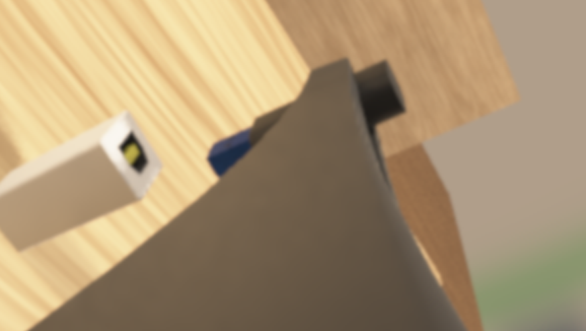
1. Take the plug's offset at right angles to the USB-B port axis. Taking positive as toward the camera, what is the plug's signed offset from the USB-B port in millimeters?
-14.9 mm

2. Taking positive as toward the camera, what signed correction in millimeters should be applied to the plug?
+14.9 mm

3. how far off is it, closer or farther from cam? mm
farther, 14.9 mm

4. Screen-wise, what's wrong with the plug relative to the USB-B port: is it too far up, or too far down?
It's too far down on the screen.

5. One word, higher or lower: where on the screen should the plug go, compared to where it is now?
higher

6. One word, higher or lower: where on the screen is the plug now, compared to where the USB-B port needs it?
lower

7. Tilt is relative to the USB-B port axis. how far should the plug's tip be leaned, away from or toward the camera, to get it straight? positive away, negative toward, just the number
+2°

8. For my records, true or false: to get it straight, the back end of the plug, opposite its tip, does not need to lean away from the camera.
True

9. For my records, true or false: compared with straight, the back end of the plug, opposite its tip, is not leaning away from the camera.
False
